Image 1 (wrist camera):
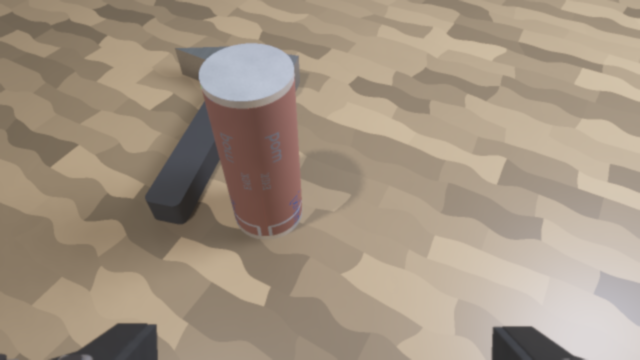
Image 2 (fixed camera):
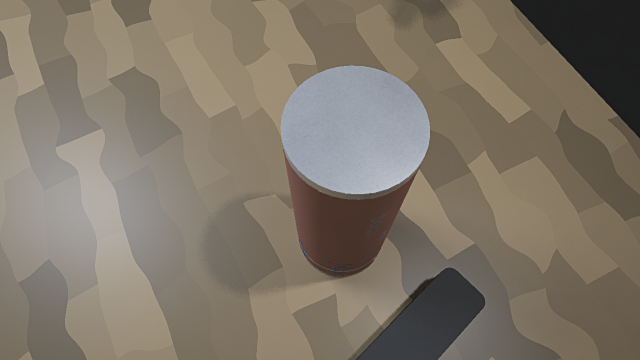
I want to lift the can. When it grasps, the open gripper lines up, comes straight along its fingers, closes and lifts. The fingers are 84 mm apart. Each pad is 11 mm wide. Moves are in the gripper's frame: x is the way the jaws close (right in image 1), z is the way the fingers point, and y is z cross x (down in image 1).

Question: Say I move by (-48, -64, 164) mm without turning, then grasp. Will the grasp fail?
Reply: No

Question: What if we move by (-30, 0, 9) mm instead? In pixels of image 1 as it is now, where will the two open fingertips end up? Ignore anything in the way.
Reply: (63, 328) and (369, 330)

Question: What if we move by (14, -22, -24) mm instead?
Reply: (180, 290) and (614, 294)

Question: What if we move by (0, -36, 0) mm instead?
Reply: (154, 202) and (496, 204)
